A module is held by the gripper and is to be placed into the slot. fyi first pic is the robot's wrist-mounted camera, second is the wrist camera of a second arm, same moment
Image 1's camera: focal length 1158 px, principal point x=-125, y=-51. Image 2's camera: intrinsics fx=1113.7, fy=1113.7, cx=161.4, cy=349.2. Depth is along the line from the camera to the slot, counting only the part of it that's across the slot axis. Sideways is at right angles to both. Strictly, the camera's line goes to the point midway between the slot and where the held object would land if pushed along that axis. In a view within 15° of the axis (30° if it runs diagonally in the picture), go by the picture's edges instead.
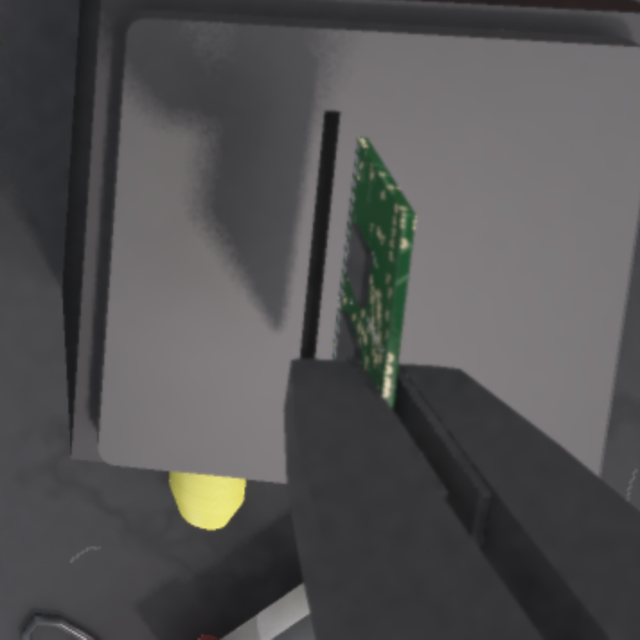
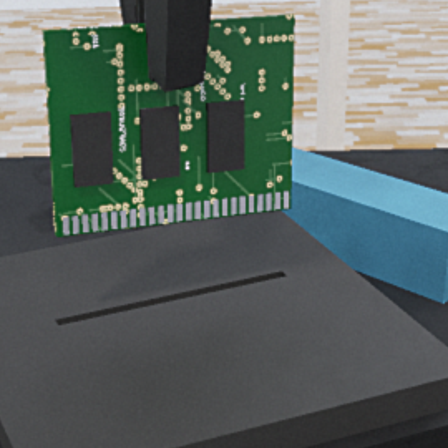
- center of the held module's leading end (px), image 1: x=344, y=290
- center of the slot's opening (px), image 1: x=318, y=252
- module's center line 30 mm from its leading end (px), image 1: x=374, y=371
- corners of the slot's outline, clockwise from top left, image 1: x=324, y=110, x=340, y=111, x=312, y=388, x=296, y=387
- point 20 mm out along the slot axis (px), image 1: x=348, y=304
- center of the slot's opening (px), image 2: x=174, y=297
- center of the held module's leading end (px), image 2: x=176, y=222
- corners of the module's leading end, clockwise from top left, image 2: x=57, y=235, x=285, y=207, x=288, y=209, x=59, y=237
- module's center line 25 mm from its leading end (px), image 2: x=174, y=99
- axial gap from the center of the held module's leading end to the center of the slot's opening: 17 mm
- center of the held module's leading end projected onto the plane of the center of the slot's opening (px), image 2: x=179, y=296
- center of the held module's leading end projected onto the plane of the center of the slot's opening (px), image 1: x=318, y=245
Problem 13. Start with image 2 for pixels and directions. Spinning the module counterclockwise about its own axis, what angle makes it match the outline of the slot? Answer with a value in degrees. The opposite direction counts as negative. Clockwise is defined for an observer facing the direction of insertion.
1
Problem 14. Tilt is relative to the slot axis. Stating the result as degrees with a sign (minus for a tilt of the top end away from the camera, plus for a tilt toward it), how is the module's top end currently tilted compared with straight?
-8°
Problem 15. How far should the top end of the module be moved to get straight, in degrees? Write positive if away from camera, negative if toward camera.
-8°
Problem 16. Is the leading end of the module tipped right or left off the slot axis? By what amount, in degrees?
left, 1°
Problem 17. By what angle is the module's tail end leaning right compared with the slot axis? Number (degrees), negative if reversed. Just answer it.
1
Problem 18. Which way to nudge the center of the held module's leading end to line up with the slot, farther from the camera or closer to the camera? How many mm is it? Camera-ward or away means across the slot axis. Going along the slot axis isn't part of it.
0 mm
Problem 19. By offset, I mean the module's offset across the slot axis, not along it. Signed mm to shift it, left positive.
1 mm
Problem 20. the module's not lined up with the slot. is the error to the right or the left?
to the right
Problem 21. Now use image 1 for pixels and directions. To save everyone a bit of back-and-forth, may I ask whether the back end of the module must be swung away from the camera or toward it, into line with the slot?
Away
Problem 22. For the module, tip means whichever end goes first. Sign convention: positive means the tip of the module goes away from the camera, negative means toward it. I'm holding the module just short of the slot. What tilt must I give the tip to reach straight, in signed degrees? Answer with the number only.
-7
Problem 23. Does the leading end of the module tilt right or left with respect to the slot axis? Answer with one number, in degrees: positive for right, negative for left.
4
